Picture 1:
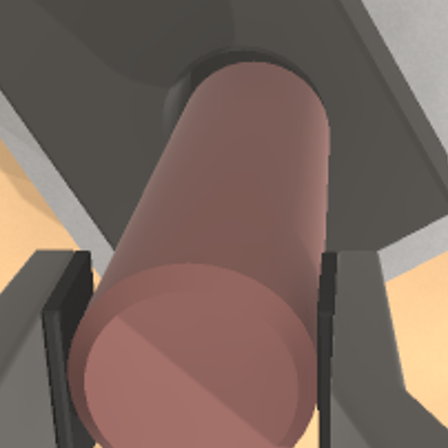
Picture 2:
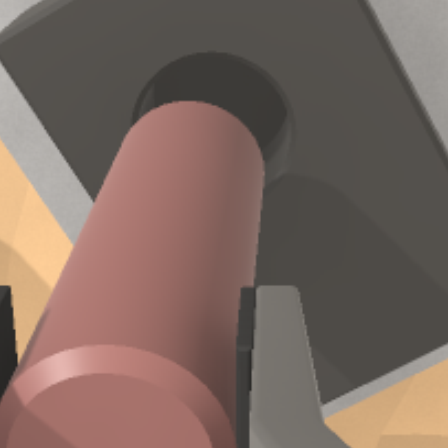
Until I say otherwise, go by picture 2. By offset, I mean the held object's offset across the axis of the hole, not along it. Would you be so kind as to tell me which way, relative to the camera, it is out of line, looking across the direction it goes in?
Away from the camera

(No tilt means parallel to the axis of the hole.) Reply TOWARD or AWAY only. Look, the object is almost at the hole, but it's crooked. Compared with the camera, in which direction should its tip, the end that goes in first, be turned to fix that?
AWAY

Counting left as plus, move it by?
-2.3 mm
